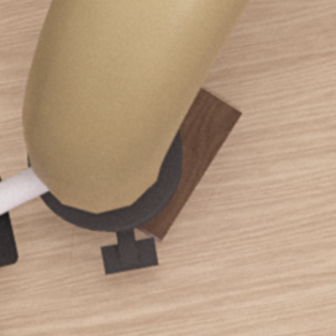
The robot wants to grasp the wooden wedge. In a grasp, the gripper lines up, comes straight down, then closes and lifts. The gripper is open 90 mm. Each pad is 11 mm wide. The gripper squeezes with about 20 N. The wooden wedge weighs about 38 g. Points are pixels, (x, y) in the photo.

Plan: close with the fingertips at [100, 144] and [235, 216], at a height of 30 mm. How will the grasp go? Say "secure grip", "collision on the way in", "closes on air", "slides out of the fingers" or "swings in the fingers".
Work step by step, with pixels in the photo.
Way in: clear.
Between the pads: nothing. They close 3 mm short of it.
Answer: closes on air
